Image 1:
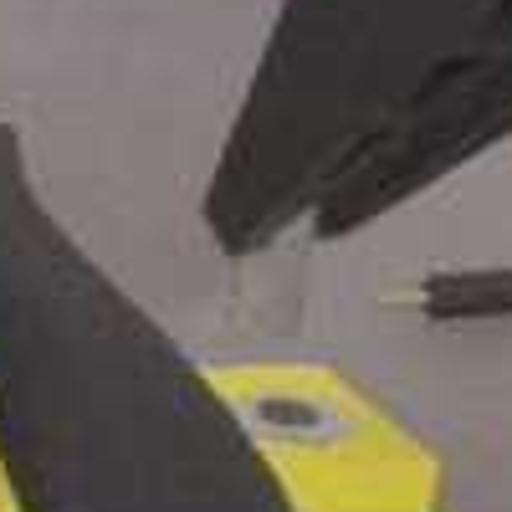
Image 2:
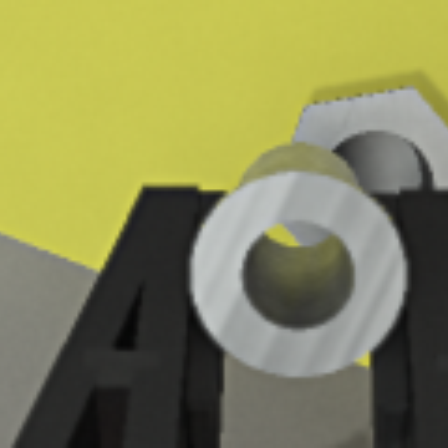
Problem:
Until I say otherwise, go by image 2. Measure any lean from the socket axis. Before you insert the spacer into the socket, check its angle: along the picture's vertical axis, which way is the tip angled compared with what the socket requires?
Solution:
Up
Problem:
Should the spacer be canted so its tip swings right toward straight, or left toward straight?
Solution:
Left
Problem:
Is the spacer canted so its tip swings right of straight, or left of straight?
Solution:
Right
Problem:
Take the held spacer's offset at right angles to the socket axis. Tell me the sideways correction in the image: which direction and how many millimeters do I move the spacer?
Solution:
Right, 7.7 mm
